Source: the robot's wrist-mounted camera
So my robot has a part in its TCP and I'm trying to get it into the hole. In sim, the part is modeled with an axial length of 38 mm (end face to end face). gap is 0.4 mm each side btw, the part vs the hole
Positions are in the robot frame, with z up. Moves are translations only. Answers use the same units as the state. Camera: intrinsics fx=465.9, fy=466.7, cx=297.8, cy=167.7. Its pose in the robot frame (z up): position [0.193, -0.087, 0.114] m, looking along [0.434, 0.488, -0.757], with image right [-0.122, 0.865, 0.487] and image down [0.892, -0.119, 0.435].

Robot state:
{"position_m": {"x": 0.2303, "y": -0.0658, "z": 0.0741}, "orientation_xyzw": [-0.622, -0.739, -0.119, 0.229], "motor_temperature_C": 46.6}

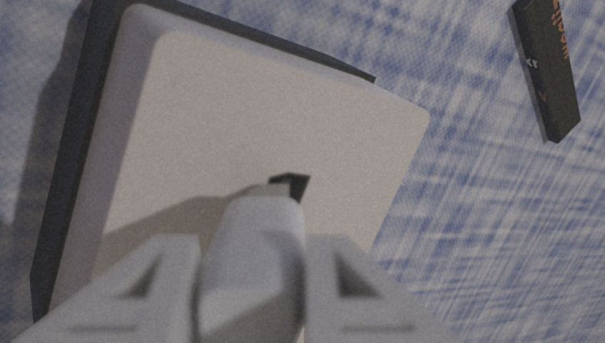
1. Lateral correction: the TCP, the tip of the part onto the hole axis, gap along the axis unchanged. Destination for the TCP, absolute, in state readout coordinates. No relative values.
{"x": 0.2314, "y": -0.0607, "z": 0.0741}
